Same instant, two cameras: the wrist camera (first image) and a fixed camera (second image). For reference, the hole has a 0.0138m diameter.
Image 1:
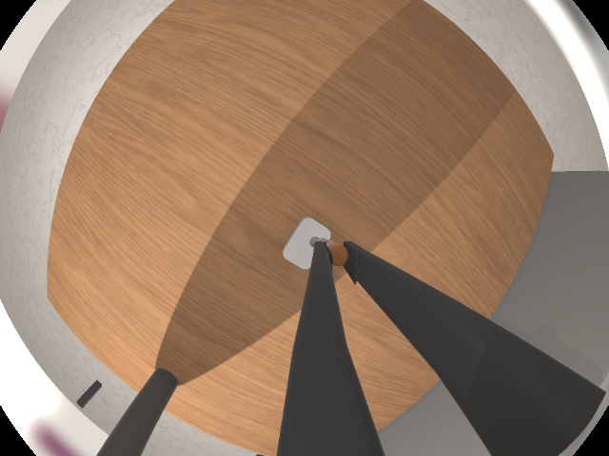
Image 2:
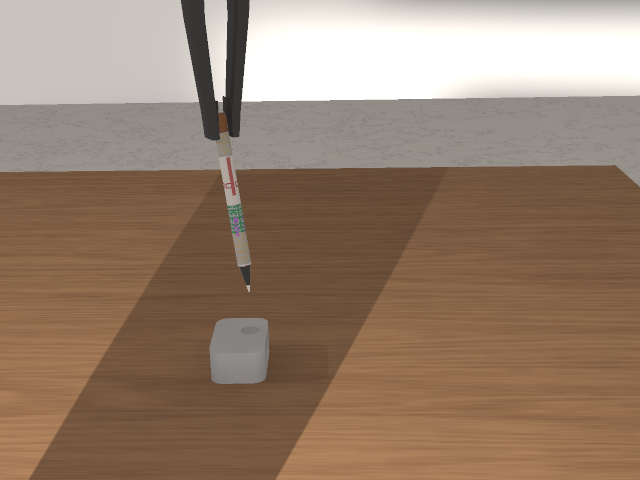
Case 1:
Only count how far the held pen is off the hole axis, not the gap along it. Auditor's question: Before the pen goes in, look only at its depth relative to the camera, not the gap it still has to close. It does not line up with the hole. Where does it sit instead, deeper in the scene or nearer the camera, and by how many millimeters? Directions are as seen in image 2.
Deeper in the scene, 7 mm
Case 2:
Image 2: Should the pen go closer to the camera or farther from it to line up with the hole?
Closer
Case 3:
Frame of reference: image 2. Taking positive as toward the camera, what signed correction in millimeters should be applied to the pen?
+7 mm
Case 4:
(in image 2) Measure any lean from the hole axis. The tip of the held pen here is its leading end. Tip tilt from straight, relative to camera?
6° toward the camera.
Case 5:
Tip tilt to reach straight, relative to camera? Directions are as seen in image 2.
6° away from the camera.
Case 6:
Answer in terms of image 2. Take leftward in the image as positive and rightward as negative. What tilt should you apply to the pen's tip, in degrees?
6°
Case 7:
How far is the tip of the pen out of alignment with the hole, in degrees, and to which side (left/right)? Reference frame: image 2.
6 degrees, right
